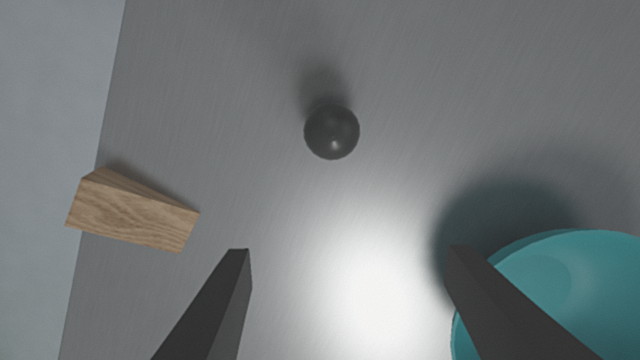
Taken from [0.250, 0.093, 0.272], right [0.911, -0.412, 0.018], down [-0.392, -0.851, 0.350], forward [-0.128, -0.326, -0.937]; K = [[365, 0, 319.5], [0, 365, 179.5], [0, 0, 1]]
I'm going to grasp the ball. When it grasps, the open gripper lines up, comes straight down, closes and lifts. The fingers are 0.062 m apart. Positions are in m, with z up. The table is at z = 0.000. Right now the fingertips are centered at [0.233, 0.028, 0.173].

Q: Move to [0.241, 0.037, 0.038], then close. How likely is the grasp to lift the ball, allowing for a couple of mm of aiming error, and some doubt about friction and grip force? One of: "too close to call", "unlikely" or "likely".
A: unlikely

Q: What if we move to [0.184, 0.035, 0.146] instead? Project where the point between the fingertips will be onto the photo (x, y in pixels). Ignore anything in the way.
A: [222, 259]

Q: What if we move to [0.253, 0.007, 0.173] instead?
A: [430, 294]
